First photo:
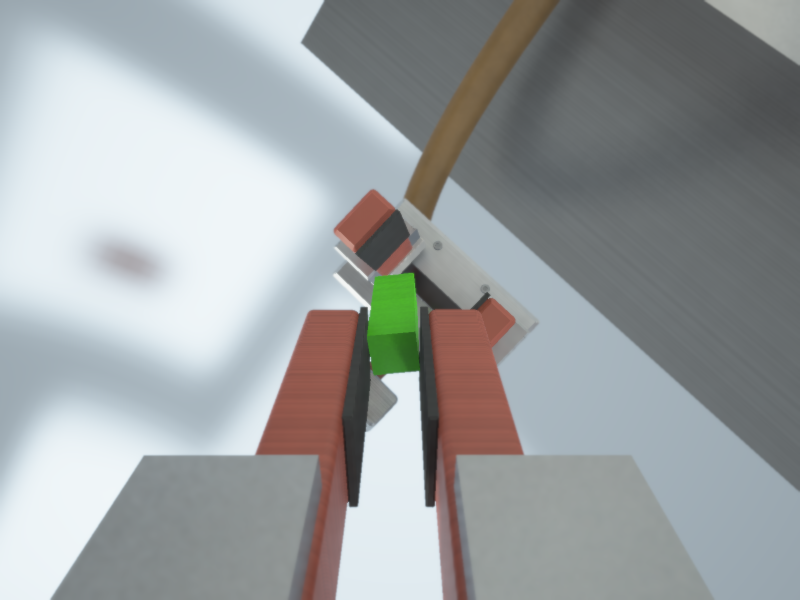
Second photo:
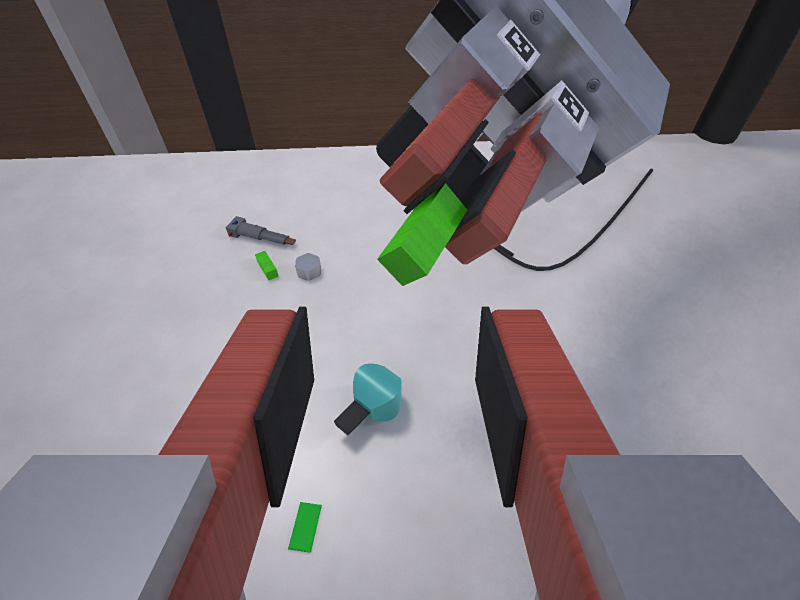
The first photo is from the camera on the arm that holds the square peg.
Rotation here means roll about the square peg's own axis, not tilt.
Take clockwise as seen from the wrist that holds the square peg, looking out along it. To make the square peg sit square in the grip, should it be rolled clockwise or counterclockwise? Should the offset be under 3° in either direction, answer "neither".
clockwise
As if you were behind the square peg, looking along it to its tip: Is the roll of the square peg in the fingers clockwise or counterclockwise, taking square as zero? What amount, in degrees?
counterclockwise, 6°
